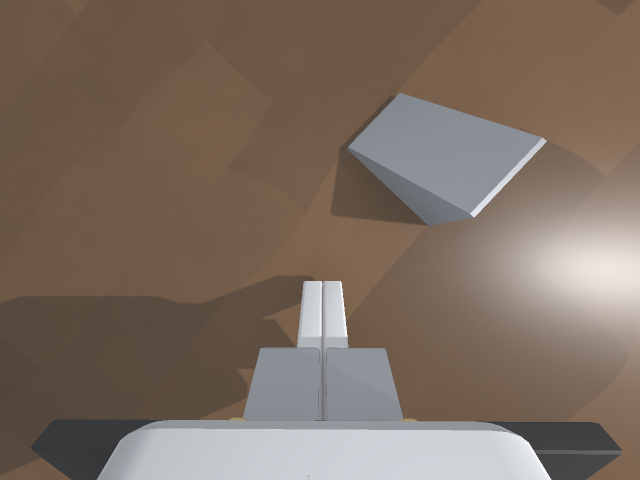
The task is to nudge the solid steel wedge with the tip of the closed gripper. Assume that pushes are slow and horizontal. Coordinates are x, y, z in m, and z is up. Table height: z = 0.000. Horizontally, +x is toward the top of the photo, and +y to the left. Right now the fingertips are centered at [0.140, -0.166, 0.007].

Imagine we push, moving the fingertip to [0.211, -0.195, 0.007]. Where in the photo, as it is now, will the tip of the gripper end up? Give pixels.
[381, 138]

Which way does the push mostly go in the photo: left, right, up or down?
up

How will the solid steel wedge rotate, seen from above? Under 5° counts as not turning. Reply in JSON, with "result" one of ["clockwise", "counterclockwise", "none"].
{"result": "clockwise"}
